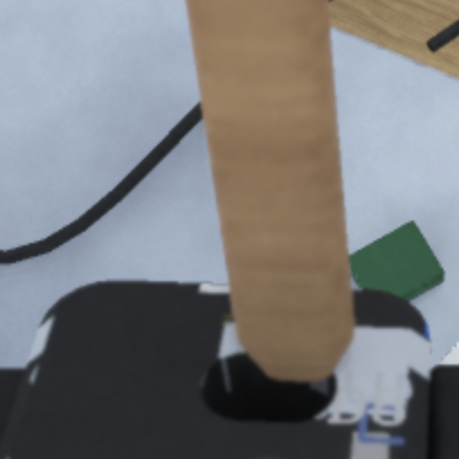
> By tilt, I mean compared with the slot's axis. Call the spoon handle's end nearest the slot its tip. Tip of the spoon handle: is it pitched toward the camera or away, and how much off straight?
Toward, 13°

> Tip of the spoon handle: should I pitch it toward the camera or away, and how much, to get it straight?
Away, 13°

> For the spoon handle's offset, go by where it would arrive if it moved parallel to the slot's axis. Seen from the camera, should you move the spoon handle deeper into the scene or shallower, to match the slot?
Shallower

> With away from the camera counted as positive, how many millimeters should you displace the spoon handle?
-1 mm

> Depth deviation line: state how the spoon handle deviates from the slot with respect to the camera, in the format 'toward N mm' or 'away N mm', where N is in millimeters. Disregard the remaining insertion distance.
away 1 mm

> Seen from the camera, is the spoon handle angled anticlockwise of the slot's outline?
No

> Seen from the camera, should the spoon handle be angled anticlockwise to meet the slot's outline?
Yes

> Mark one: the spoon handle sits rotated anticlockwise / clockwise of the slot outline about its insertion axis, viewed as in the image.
clockwise

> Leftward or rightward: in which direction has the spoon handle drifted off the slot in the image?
Rightward

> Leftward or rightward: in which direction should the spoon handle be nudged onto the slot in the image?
Leftward

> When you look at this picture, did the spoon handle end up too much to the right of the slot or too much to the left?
right
